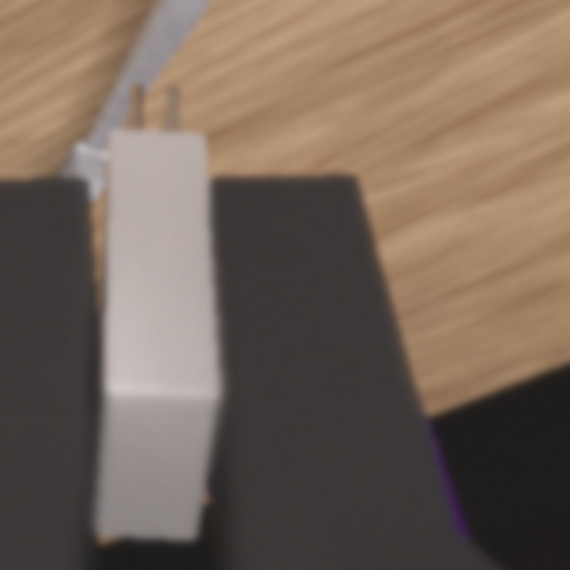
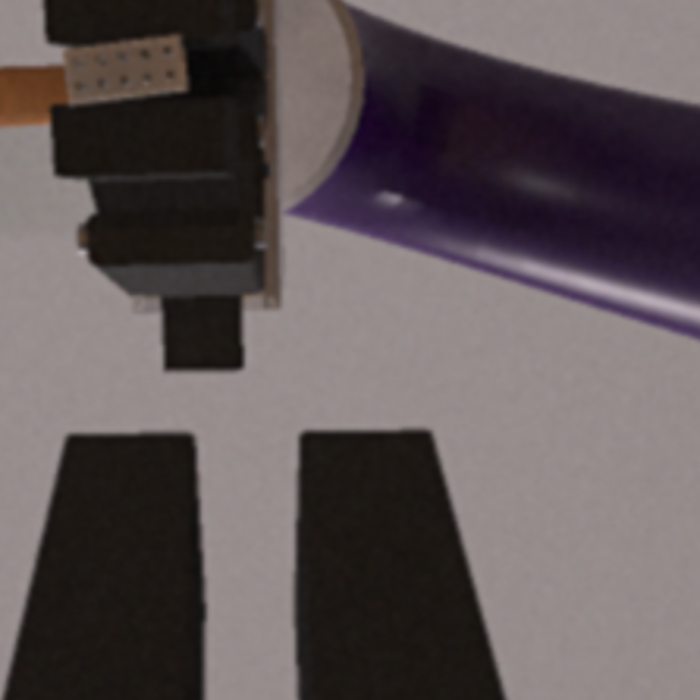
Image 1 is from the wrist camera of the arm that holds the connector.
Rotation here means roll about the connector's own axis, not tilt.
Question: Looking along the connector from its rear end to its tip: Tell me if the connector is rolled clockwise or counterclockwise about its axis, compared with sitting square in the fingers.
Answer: Clockwise
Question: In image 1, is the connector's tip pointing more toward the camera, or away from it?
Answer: Away
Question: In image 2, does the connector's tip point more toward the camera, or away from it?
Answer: Toward
